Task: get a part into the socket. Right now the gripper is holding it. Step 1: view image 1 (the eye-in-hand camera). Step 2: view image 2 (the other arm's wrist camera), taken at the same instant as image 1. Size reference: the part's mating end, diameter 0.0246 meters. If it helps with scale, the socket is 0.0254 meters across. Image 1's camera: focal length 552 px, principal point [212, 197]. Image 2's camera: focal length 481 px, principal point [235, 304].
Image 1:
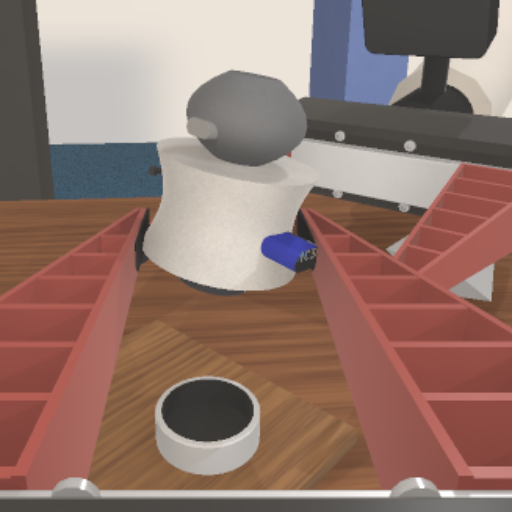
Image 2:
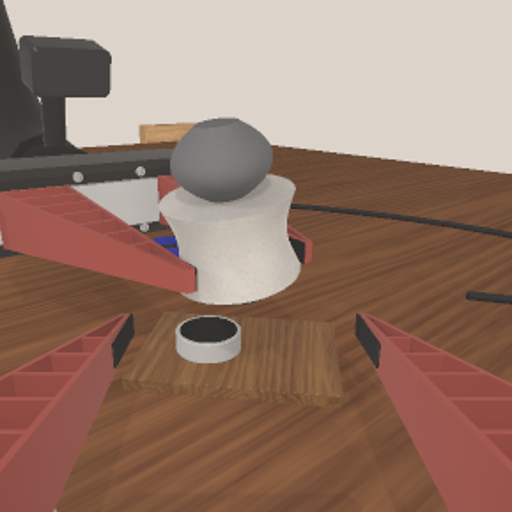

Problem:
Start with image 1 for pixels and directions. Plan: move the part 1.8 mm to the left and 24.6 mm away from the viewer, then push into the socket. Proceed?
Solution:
No. That move goes the wrong way. Tilt the part's rear end 11 deg to the left, pivoting on its tip. Move the part 1.8 mm to the left and 24.6 mm toward the viewer. Then slide it straight in.
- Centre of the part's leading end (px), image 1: [213, 276]
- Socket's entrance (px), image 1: [207, 407]
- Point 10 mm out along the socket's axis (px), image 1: [207, 376]
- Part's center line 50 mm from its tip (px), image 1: [247, 112]
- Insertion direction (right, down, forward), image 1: [0.00, 0.95, 0.31]
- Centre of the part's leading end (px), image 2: [239, 289]
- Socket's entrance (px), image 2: [208, 329]
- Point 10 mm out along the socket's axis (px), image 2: [208, 308]
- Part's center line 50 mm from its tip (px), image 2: [220, 155]
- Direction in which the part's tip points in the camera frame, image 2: [0.13, 0.85, 0.52]
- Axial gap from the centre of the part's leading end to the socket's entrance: 27.5 mm
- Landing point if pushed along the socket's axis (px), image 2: [238, 353]
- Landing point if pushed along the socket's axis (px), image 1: [213, 355]
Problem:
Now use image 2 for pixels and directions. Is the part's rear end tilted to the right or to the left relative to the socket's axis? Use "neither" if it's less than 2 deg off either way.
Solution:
Left
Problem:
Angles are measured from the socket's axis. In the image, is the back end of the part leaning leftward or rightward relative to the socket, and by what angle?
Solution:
Leftward, 8°
